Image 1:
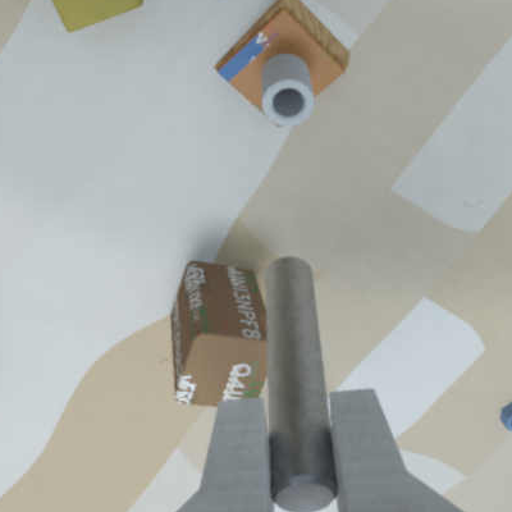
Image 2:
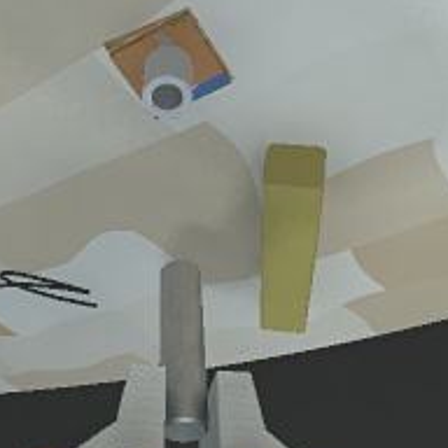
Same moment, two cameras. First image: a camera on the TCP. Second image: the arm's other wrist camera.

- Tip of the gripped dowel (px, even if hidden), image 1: (288, 271)
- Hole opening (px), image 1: (288, 103)
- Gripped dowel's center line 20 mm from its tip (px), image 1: (294, 351)
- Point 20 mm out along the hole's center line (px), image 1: (292, 133)
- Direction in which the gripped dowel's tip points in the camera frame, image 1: [-0.04, -0.51, 0.86]
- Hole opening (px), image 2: (167, 98)
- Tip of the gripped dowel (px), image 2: (180, 271)
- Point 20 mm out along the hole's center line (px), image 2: (166, 131)
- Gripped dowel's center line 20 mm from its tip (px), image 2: (181, 335)
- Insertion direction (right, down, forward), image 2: [-0.02, -0.62, 0.78]
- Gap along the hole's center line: 78.7 mm
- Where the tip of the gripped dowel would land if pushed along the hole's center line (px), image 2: (179, 99)
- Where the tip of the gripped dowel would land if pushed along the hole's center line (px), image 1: (275, 105)

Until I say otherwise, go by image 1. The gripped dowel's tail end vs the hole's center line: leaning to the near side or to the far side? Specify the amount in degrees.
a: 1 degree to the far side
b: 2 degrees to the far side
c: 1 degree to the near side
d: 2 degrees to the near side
b

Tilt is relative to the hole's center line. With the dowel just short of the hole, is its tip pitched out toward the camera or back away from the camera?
Out toward the camera

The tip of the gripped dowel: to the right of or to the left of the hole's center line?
Left

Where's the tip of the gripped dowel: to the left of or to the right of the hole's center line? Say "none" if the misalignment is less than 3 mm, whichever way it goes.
Left

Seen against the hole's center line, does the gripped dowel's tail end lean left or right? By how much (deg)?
0 degrees

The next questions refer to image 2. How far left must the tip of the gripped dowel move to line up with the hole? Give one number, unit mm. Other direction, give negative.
4.3

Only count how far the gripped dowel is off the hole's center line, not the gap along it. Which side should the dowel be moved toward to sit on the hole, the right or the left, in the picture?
left
